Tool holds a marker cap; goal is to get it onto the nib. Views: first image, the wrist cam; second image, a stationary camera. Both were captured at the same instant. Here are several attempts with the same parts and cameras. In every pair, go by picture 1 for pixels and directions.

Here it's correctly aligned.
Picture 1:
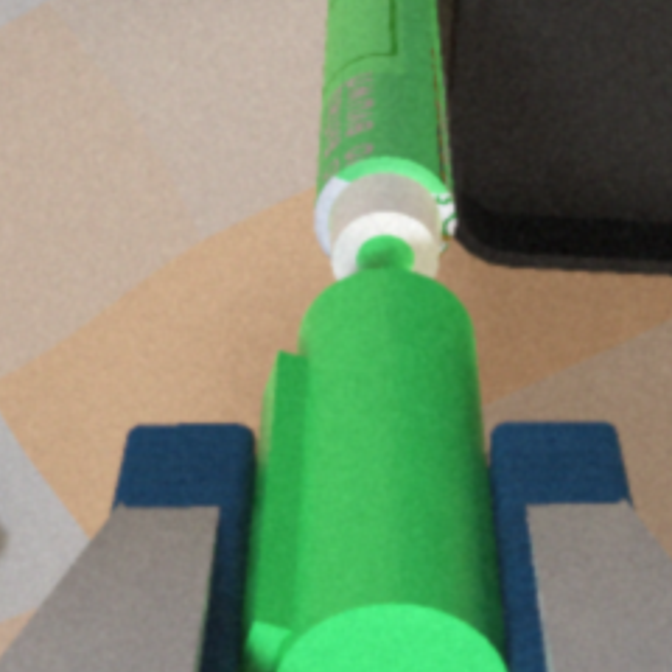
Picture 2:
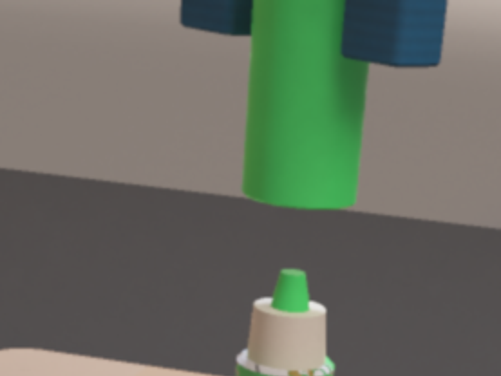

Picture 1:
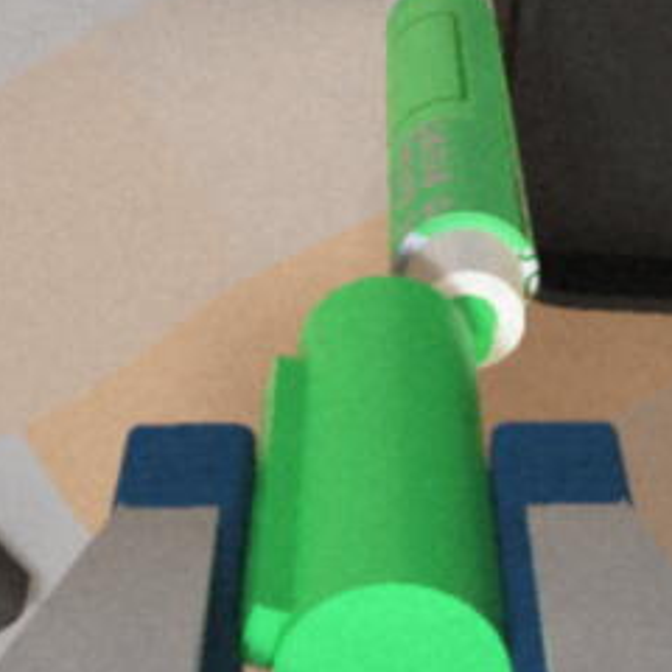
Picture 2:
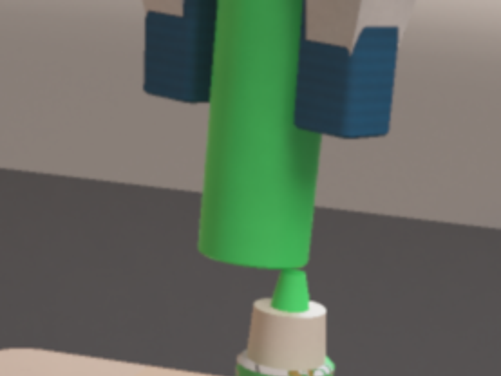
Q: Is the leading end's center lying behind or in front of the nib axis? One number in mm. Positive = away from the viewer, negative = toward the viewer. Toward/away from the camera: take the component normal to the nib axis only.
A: -0.4
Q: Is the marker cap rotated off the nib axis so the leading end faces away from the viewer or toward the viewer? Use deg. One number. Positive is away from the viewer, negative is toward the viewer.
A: 3
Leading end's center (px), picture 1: (385, 353)
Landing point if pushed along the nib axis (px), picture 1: (385, 350)

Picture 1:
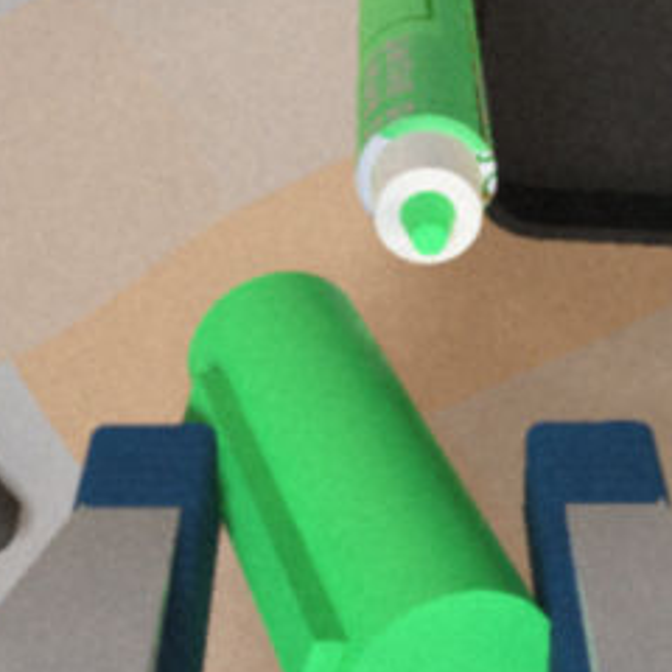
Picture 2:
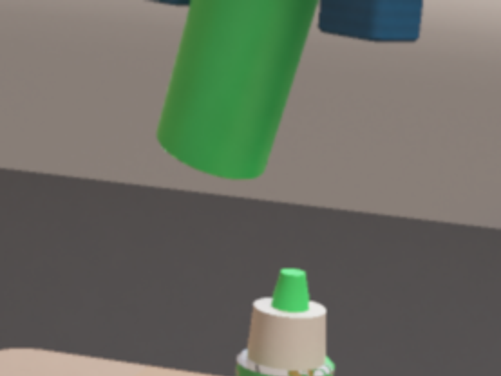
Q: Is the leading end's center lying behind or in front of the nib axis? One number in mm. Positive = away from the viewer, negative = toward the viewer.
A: 3.3
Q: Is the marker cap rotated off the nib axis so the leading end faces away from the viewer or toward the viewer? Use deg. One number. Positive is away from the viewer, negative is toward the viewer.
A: 0
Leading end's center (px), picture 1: (275, 348)
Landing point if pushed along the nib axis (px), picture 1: (282, 270)

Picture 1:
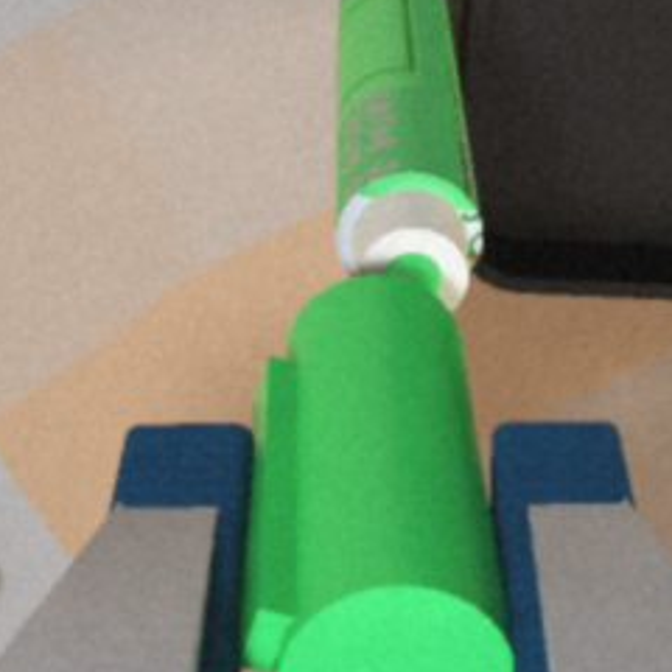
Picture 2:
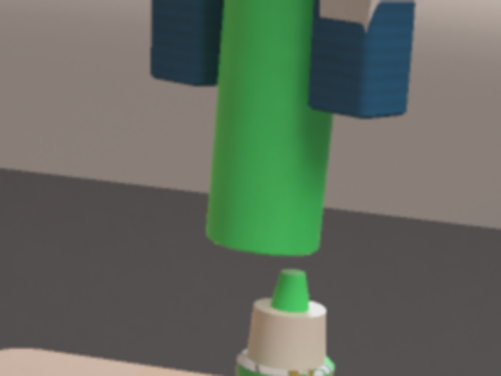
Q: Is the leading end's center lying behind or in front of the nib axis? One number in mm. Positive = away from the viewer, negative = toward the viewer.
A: 2.5
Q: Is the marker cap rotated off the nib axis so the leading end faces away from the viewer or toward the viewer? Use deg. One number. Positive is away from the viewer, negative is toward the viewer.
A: 1
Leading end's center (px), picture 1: (373, 352)
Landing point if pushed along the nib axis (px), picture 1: (373, 332)

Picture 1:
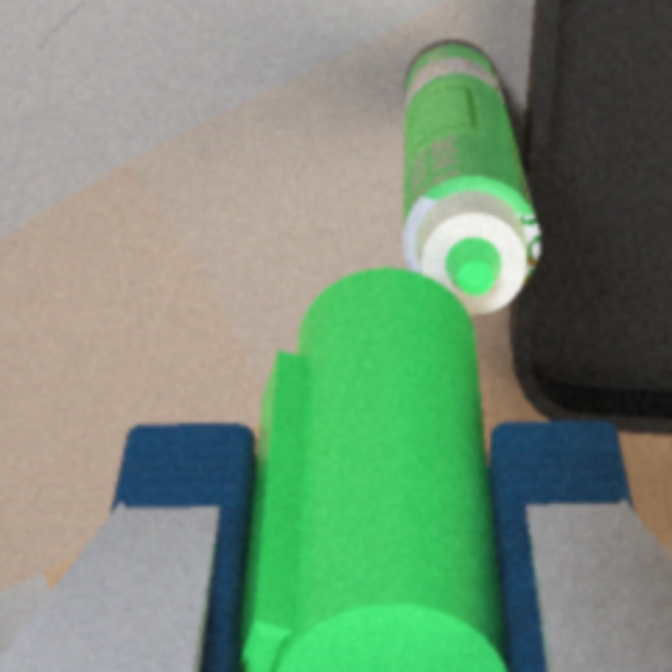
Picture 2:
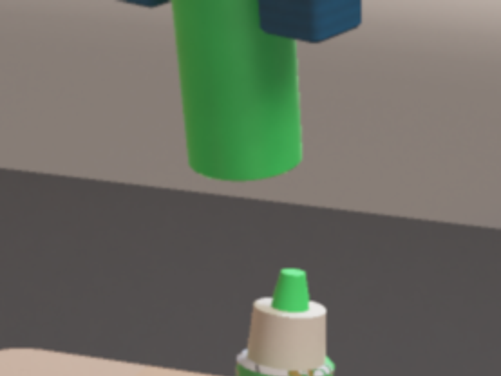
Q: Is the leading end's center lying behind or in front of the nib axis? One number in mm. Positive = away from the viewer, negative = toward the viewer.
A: 1.7
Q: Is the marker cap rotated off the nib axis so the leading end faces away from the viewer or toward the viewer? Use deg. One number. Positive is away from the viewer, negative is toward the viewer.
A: -14
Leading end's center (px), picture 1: (386, 344)
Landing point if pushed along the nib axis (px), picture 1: (388, 299)

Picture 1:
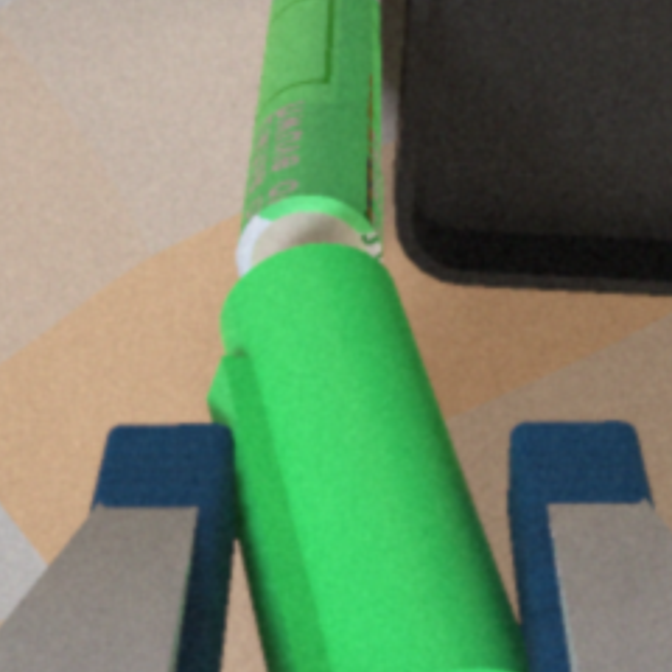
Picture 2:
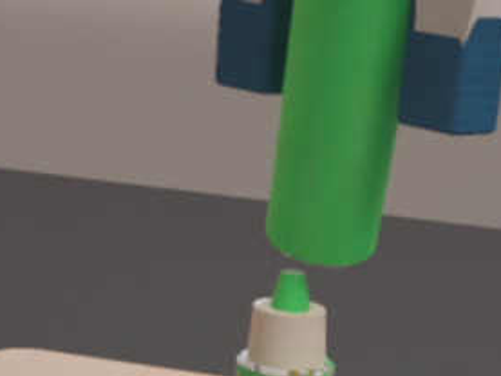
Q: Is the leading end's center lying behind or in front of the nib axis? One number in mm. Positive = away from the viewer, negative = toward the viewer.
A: -4.9
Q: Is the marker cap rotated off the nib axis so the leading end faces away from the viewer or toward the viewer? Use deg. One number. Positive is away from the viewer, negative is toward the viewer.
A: -10
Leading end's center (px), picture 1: (308, 311)
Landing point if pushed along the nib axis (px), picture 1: (310, 285)
